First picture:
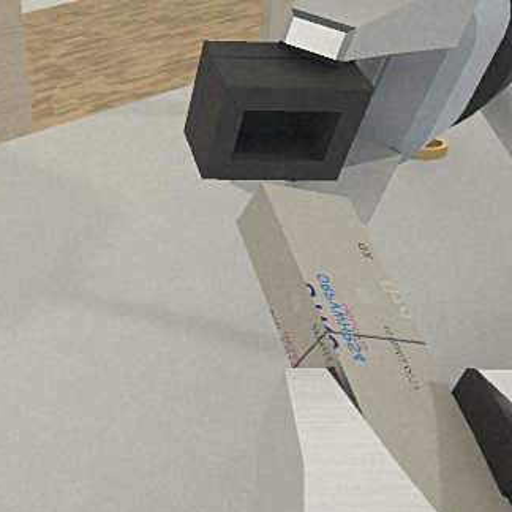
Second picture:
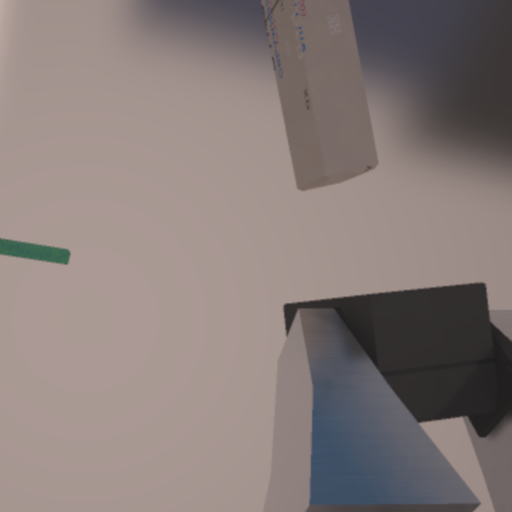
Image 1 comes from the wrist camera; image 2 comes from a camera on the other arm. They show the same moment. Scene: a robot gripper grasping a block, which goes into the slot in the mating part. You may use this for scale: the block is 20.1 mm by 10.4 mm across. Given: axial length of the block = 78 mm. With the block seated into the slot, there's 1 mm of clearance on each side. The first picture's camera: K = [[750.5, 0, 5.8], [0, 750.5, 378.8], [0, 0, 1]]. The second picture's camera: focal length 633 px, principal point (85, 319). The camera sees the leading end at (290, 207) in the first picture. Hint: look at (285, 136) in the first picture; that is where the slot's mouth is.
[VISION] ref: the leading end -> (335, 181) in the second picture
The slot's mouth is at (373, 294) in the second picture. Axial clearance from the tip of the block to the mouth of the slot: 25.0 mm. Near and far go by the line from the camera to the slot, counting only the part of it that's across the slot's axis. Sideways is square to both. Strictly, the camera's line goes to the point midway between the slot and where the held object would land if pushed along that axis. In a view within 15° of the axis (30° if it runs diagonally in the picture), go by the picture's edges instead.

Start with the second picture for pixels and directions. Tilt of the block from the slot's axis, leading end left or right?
right
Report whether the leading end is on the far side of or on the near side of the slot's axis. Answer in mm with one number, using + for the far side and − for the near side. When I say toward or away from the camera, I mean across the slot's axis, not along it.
3.6
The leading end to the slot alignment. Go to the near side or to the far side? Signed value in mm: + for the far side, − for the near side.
-3.6
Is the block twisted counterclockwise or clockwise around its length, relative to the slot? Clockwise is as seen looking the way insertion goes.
clockwise
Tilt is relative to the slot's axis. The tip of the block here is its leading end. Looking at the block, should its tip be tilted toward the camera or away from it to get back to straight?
toward
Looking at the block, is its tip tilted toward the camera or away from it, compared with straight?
away
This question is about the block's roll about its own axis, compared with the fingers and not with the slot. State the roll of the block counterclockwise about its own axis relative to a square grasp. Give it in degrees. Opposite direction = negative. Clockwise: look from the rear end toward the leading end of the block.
-13
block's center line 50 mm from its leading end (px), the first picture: (381, 407)
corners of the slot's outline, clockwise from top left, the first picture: (244, 110), (342, 111), (323, 161), (230, 160)
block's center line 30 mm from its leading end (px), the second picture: (309, 40)
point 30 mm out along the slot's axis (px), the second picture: (356, 149)
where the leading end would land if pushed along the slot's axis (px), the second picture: (348, 296)
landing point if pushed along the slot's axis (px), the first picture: (258, 144)
